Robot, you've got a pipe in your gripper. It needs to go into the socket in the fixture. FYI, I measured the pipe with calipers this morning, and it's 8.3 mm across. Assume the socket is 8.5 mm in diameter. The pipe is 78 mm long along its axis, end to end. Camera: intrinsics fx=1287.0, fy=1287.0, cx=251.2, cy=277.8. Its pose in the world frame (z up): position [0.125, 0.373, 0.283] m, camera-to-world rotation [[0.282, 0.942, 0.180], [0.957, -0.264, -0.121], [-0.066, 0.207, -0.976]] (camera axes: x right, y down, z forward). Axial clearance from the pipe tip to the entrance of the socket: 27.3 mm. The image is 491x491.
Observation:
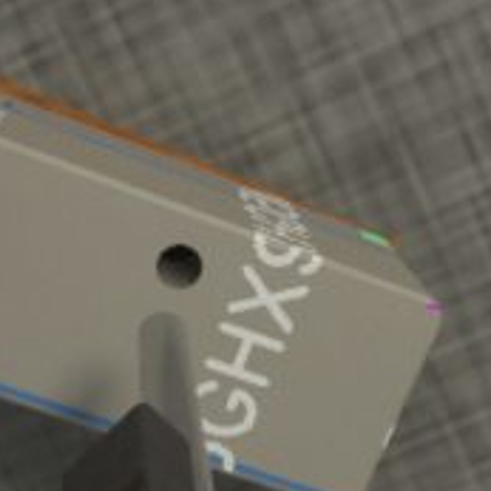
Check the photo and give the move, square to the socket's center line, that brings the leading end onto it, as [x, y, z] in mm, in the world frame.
[-2.9, 4.9, -0.4]
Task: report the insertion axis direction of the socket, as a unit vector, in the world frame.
[-0.11, -0.14, -0.98]
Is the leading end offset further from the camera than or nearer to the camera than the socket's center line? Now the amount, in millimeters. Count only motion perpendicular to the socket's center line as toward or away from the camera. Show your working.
Leading end at (162, 336), socket at (179, 266)
Gap along the axis ≈ 27.3 mm
Pushed straight in, it lands at (158, 289)
Its miss has a component of 19.5 px further from the camera
Scale that way ≈ 5.26 px/mm
Offset = 19.5 / 5.26 = 3.7 mm
=> further, 3.7 mm
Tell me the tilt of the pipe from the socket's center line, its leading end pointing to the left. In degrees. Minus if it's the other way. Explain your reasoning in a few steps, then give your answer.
Leading end at (162, 336)
30 mm back along its center line: (169, 402)
If it were straight, that would be at (169, 402)
The difference has a component of 0.0 px to the right
At about 7.13 px/mm, that's 0.0 / 7.13 = 0.0 mm
Its back end leans asin(0.0 / 30) = 0° that way
=> 0
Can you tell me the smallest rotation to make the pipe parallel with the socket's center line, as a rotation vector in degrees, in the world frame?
[0, 0, 0]
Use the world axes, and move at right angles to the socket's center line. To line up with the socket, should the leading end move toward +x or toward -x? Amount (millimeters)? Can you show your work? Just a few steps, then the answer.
Move to the right ≈ 4.4 mm, along [0.17, 0.97, -0.15]
Move further from the camera ≈ -3.7 mm, along [0.98, -0.18, -0.08]
x: 4.4 × 0.17 + -3.7 × 0.98 = -2.9 mm
=> -x, 2.9 mm
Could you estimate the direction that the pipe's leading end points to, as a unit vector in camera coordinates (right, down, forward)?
[-0.10, -0.27, 0.96]
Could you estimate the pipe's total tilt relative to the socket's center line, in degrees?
0 degrees
